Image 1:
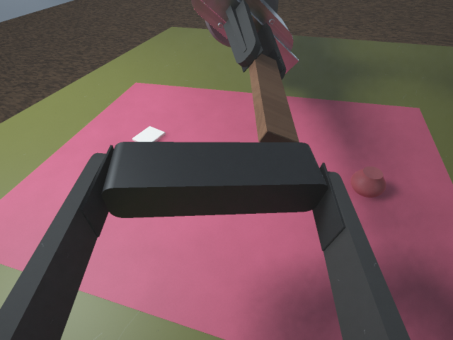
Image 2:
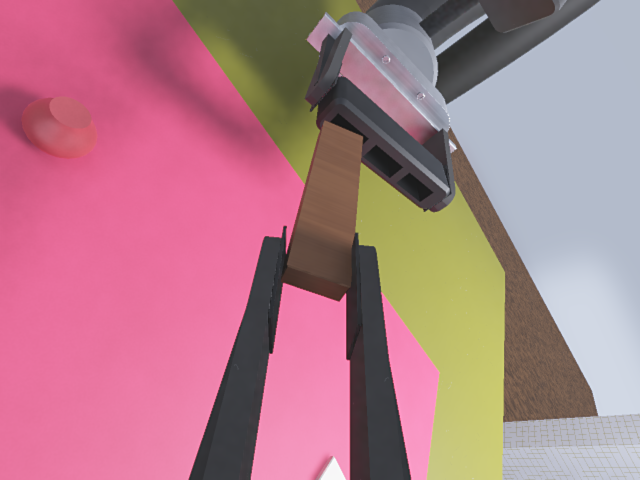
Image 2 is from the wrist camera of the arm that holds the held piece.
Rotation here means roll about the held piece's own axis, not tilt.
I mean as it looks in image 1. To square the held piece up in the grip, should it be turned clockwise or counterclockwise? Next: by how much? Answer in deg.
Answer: Clockwise, 16°
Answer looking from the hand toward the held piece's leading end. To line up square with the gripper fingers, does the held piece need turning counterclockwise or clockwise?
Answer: Counterclockwise
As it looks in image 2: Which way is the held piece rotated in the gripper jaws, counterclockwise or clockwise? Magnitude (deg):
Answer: Clockwise, 16°
